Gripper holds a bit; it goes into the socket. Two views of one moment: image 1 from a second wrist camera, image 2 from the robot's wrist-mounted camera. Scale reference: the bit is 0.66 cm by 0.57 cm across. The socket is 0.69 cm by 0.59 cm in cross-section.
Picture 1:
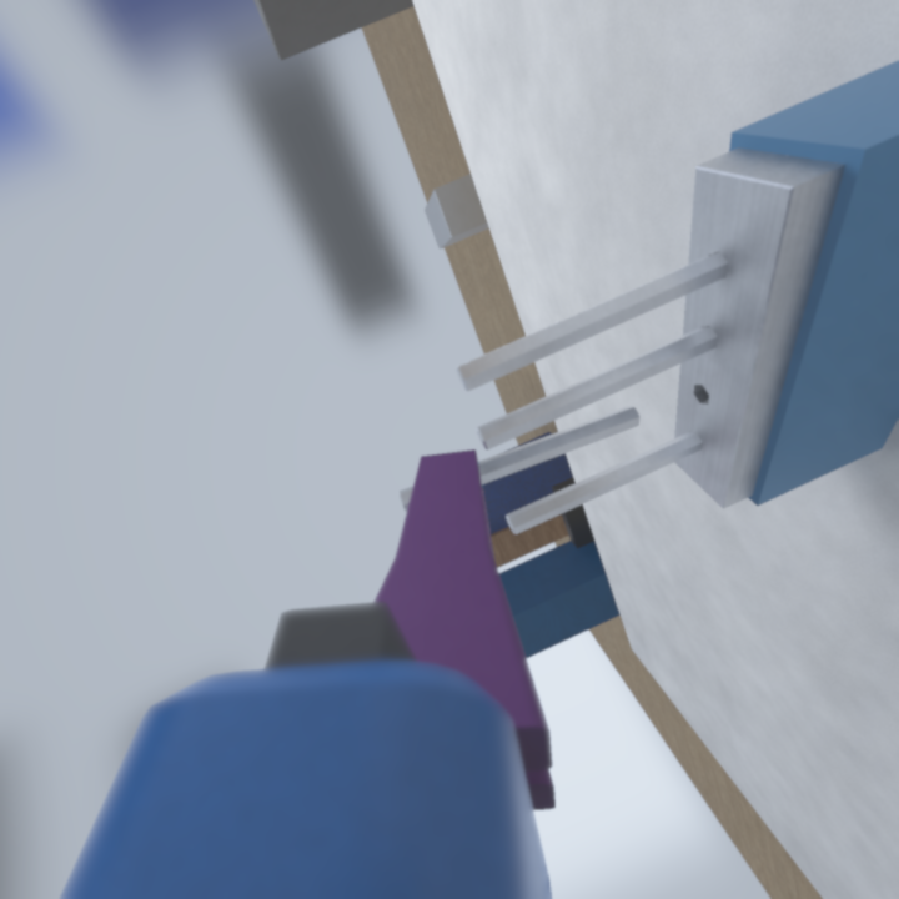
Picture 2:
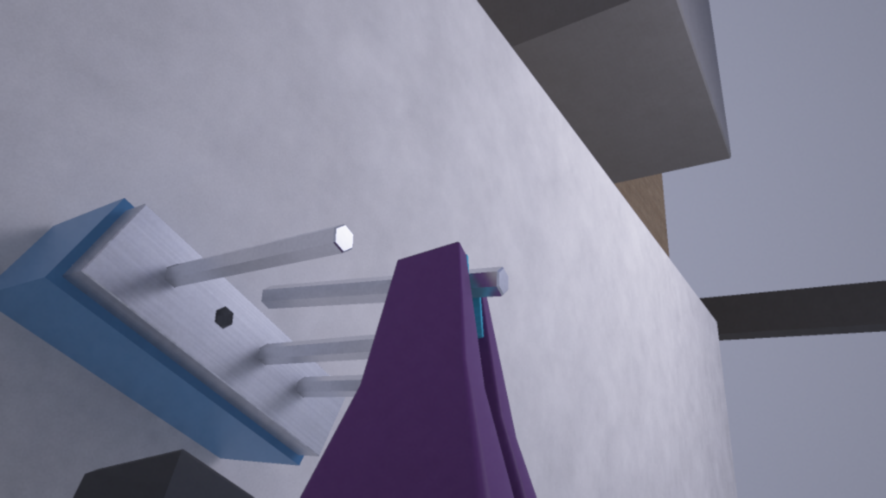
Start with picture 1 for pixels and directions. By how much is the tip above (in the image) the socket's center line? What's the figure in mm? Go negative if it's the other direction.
2.4
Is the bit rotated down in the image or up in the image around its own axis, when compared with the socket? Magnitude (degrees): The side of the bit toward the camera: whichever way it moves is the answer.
1° up
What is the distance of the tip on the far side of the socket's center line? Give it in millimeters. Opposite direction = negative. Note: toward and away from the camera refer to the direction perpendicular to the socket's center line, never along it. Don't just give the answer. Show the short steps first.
Picture 1: tip at [634, 415], socket at [701, 394]
Picture 2: tip at [268, 297], socket at [224, 317]
Let g be the gap along the axis, d the offset away from picture 1's camera, and s the offset downward in picture 1
s ≈ -2.4 mm
In picture 1 it looks 17.5 mm out along the axis: 0.86 g + 0.51 d = 17.5
In picture 2 it looks -3.9 mm across the axis (down is positive): -1.0 d + 0.07 s = -3.9
Solving: g = 18.1 mm, d = 3.7 mm
=> 3.7
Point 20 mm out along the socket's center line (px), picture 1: [637, 422]
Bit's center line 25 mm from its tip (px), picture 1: [556, 444]
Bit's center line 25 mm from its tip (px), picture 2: [337, 292]
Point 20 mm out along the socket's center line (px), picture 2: [268, 311]
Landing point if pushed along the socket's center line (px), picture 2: [229, 303]
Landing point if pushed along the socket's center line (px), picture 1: [690, 390]
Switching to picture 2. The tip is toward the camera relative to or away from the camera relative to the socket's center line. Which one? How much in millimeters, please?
2.2 mm away
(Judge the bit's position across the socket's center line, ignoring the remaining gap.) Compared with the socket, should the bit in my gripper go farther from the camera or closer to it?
It should go closer to the camera.
